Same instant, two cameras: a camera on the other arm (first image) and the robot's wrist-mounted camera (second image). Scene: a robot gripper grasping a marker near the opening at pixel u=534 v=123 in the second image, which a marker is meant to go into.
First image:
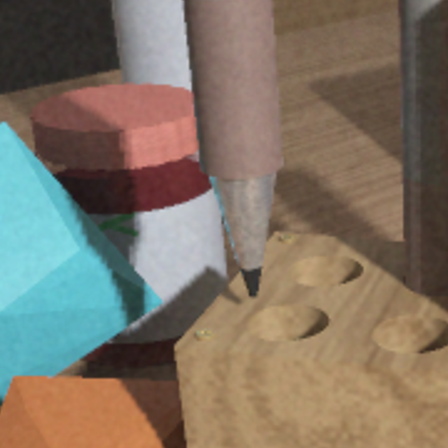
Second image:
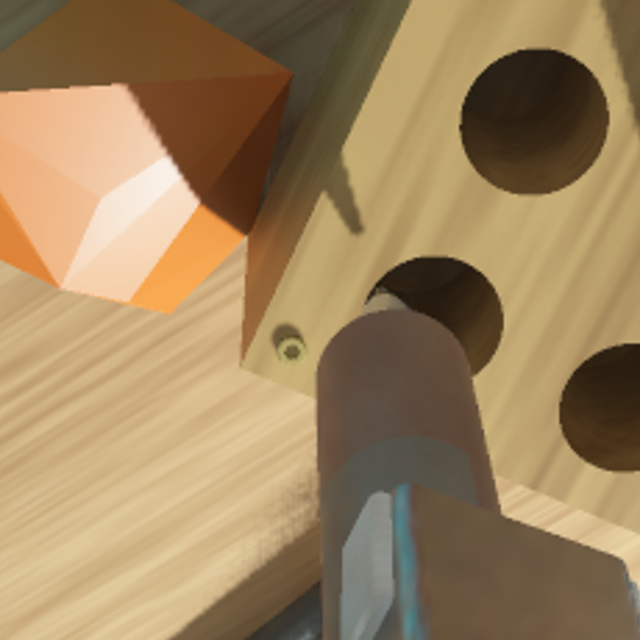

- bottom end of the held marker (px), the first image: (253, 296)
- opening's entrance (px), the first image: (325, 270)
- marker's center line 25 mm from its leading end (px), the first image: (244, 197)
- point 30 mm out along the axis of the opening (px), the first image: (319, 160)
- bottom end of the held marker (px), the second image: (381, 293)
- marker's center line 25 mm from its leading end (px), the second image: (390, 360)
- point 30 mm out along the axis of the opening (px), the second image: (561, 186)
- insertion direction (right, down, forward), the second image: [-0.02, -0.45, 0.89]
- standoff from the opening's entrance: 4.8 mm
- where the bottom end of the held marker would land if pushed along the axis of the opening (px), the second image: (380, 282)
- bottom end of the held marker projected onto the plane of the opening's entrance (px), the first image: (255, 314)
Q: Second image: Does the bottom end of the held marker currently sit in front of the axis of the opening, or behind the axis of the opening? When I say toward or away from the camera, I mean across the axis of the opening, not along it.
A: behind
